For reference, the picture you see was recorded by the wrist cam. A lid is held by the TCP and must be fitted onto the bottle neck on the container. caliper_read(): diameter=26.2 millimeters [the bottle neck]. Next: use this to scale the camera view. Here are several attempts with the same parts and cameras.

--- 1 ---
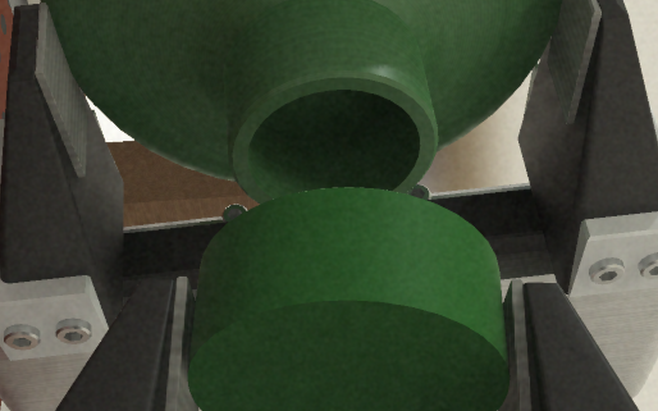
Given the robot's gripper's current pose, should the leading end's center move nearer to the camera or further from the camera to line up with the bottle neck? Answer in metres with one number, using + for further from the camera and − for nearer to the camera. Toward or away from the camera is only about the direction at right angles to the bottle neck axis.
0.0025
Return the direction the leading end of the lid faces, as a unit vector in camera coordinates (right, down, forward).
[0.01, -0.84, 0.55]

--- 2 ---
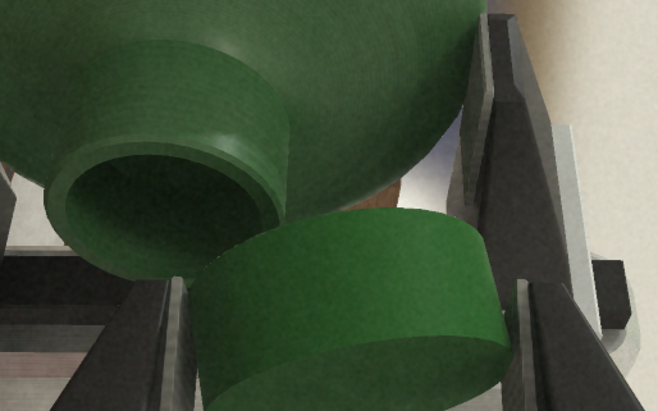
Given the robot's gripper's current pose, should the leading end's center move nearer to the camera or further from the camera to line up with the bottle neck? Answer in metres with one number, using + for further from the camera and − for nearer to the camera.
-0.0004
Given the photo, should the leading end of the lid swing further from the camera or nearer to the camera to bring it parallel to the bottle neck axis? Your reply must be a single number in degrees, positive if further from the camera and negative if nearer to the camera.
10.9
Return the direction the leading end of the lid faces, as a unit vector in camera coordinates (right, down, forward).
[-0.18, -0.92, 0.35]

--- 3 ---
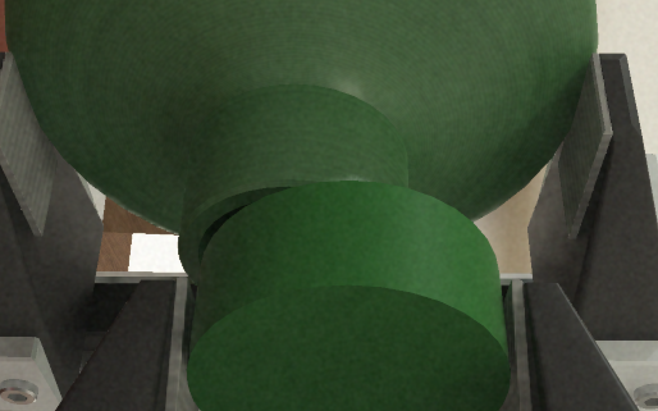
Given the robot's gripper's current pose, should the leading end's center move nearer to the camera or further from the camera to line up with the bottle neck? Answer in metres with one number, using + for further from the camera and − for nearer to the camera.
0.0008
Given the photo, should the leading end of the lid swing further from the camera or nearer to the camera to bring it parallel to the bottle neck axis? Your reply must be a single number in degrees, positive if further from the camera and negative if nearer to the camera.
-4.0
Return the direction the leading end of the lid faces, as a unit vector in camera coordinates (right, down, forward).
[0.01, -0.79, 0.61]

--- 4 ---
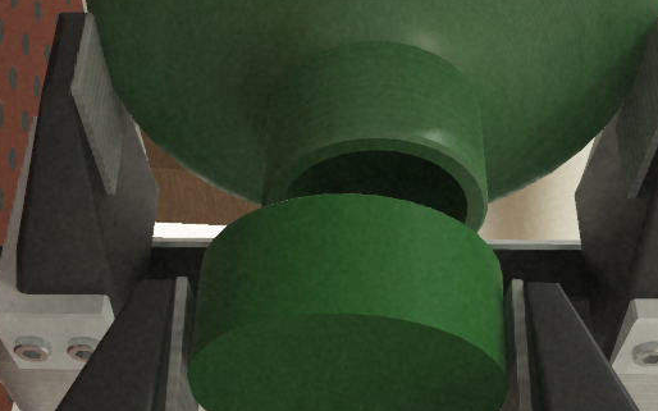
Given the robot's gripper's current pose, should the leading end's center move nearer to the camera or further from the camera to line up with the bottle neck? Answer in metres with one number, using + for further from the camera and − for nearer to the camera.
0.0009
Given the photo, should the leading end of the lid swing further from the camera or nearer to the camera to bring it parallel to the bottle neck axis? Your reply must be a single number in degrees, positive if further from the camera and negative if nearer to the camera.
3.2
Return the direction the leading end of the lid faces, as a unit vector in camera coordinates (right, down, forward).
[0.04, -0.87, 0.50]

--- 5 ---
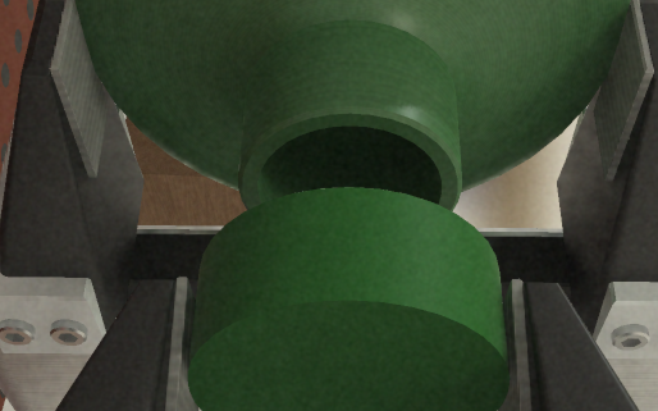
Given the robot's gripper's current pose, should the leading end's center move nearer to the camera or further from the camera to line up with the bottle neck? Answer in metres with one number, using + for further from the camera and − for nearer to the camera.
0.0000
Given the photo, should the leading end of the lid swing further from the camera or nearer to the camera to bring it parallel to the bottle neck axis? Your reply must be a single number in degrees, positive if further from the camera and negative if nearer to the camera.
0.0
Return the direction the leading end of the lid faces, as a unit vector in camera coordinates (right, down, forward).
[0.01, -0.84, 0.55]

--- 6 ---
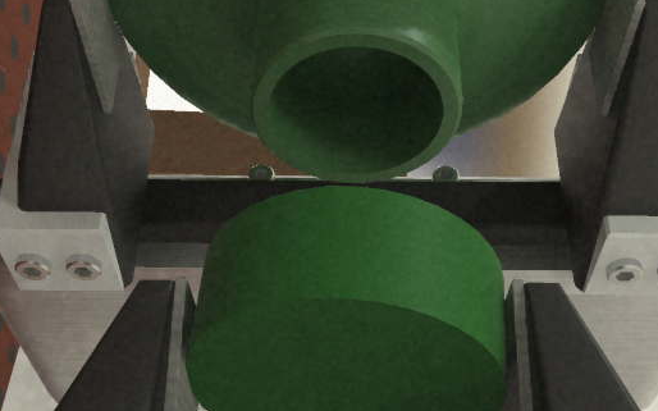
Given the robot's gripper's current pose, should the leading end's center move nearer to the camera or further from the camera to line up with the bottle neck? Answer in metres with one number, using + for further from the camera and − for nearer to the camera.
-0.0008
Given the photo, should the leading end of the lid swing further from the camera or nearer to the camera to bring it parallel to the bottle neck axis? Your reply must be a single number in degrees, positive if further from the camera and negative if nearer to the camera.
-0.5
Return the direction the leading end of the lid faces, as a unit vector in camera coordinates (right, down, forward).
[0.07, -0.83, 0.55]

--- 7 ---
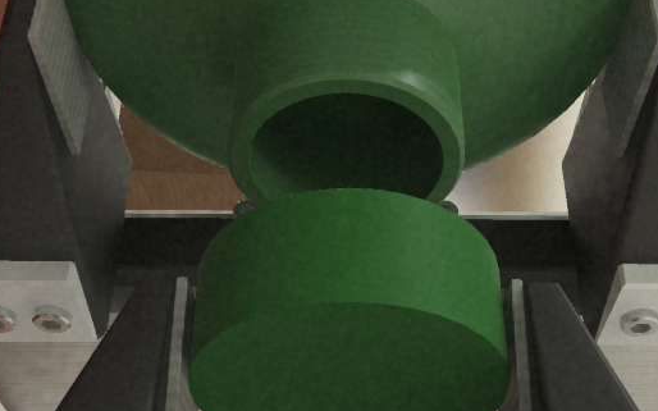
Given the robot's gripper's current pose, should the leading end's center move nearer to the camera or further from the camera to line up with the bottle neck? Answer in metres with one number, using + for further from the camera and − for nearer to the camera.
-0.0066
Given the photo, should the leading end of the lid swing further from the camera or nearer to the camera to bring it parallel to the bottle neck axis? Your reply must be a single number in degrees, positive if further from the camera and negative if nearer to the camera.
0.4
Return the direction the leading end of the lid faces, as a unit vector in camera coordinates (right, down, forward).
[0.00, -0.84, 0.54]
